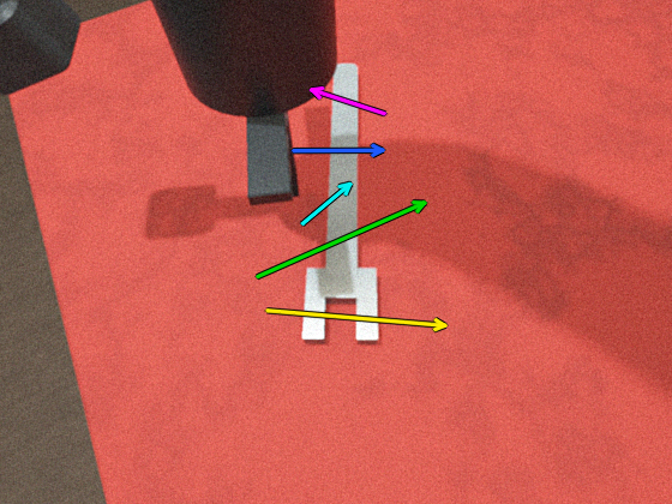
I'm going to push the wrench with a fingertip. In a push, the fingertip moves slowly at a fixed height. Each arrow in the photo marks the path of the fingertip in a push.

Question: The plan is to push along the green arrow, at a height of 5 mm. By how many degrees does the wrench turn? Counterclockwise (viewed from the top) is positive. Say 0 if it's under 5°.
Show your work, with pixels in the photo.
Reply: The push goes from (257, 276) to (424, 202).
In the photo, it goes mostly right.
The center of mass is at (343, 192).
The push's line passes below the center of mass.
Pushing right, below the center of mass, turns it counterclockwise.
Answer: 34
